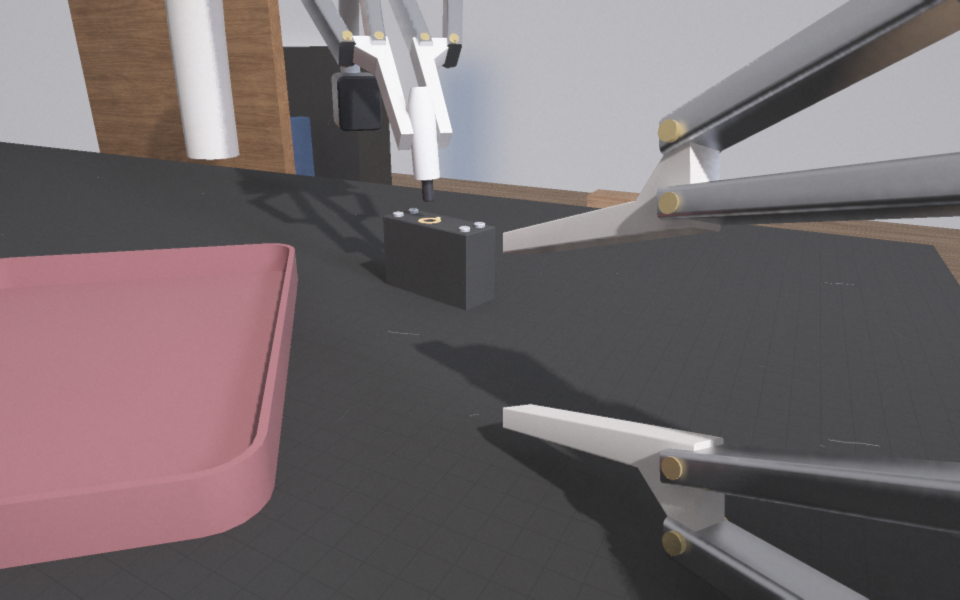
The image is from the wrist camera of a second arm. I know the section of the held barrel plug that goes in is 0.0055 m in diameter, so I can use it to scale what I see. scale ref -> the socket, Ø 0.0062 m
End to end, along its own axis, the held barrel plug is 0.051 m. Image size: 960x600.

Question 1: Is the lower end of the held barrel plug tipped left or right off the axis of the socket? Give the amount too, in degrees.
Right, 3°
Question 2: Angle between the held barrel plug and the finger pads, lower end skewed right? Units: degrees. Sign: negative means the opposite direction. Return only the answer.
3
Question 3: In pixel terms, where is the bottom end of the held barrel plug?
(428, 201)
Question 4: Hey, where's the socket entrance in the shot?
(429, 220)
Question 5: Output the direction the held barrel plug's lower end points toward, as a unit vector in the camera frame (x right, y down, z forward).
[0.06, 0.94, 0.33]
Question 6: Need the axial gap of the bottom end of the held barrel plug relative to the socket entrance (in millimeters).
9.1 mm
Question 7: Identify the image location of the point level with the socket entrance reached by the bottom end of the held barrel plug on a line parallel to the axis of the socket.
(429, 220)
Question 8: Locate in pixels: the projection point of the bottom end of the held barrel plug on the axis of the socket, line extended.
(429, 201)
